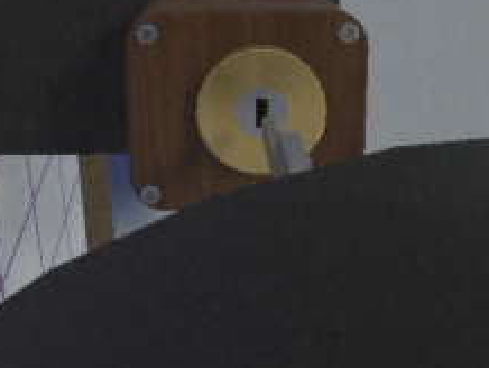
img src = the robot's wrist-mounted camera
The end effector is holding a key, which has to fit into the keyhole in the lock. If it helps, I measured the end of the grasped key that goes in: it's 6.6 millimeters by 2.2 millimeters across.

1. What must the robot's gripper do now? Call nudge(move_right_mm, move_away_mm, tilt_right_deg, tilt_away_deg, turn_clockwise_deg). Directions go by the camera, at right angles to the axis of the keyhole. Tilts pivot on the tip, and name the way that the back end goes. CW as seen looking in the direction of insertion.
nudge(-0.1, 0.2, 0, 0, 0)
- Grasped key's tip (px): (266, 127)
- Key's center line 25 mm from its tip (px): (279, 169)
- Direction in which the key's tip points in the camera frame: [-0.02, -0.18, 0.98]
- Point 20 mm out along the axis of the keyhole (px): (269, 140)
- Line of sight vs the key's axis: 19°
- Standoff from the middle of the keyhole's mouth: 12 mm
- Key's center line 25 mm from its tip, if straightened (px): (278, 169)
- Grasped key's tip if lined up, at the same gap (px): (266, 128)
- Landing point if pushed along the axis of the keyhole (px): (261, 112)
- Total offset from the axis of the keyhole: 0 mm
